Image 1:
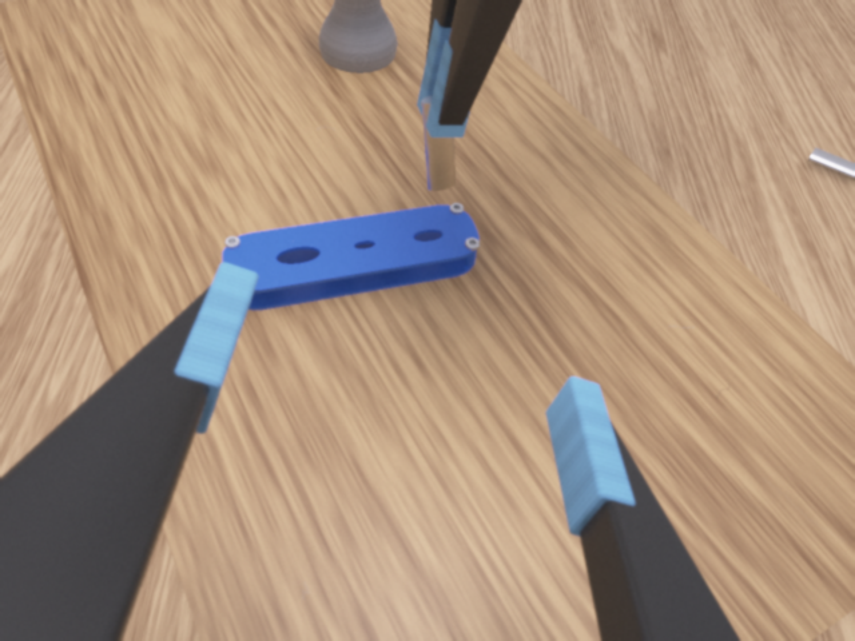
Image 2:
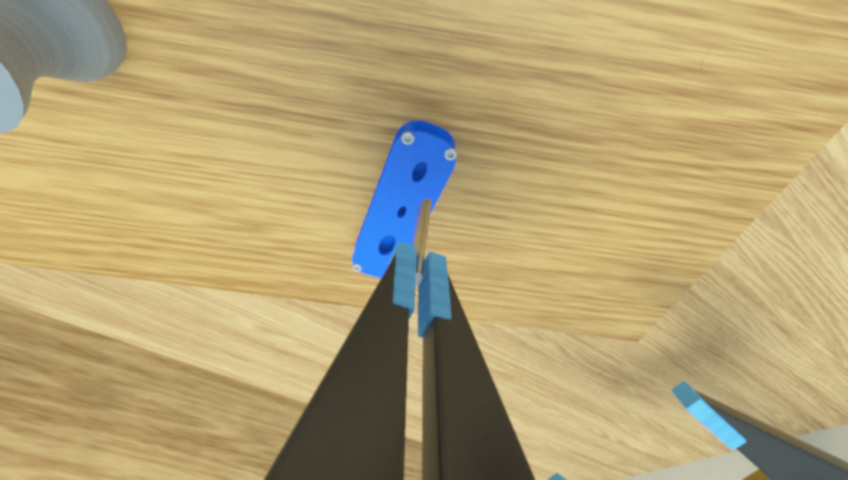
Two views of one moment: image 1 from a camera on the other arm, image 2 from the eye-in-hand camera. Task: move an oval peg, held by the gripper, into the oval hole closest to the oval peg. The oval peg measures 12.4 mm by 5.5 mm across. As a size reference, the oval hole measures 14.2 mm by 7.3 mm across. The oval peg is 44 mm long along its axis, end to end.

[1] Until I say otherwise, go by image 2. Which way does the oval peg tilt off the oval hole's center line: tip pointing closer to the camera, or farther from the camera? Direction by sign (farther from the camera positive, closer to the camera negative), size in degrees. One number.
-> -6
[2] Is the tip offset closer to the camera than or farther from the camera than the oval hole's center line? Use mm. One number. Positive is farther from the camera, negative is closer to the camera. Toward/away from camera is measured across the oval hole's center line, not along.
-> -1.7
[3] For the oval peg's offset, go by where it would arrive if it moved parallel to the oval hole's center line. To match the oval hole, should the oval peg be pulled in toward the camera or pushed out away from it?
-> Pushed out
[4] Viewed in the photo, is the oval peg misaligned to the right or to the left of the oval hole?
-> Right
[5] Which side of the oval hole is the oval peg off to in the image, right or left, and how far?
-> Right, 4.2 mm
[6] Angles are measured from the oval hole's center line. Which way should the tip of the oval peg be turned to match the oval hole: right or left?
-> Left
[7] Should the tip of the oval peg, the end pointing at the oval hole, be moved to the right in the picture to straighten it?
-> No
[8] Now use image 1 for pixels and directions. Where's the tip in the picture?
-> [441, 185]
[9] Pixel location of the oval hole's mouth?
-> [428, 234]
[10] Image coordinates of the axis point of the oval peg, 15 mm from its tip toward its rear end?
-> [440, 158]
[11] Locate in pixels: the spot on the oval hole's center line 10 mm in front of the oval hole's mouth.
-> [429, 219]
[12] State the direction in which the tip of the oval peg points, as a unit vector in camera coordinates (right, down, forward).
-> [0.06, 0.61, 0.79]
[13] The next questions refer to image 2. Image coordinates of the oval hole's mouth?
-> [419, 172]
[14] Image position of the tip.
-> [424, 206]
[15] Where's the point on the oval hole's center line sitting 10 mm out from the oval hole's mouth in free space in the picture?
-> [418, 183]
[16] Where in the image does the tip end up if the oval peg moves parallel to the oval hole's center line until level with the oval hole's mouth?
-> [427, 170]
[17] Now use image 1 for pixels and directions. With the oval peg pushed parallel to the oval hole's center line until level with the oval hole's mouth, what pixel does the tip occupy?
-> [436, 239]
